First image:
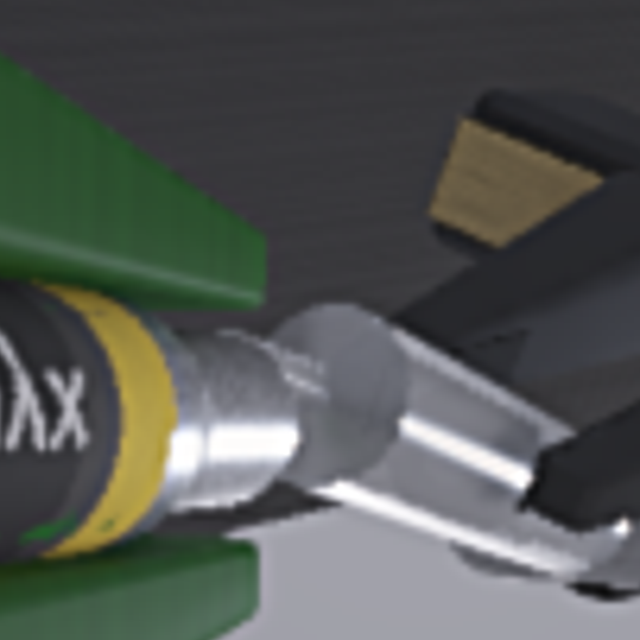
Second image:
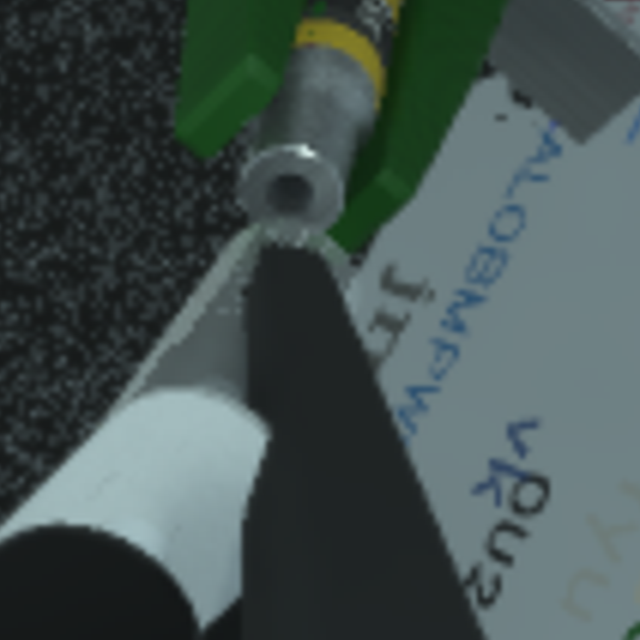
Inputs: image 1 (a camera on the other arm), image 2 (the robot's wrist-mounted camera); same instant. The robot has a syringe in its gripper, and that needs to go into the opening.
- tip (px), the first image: [226, 350]
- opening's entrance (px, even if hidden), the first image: [220, 419]
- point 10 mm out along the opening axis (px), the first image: [276, 419]
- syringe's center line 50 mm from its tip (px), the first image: [487, 469]
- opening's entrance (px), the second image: [290, 194]
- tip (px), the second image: [315, 241]
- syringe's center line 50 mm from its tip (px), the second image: [207, 421]
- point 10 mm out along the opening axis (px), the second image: [278, 241]
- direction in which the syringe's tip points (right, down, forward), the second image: [0.18, -0.36, 0.91]
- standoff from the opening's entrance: 2.9 mm
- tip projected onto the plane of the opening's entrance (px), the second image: [318, 227]
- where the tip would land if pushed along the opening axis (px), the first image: [208, 349]
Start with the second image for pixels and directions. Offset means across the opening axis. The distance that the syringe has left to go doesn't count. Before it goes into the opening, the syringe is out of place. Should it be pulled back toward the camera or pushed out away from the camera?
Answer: Pulled back
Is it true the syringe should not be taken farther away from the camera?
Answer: Yes
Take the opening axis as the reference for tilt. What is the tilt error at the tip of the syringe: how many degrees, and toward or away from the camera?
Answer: 11.6° away from the camera
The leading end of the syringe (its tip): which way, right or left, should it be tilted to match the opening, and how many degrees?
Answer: Left, 6.7°
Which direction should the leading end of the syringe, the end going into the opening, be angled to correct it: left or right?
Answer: left
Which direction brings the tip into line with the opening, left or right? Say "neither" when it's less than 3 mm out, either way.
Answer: left
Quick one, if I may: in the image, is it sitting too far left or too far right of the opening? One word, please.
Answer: right
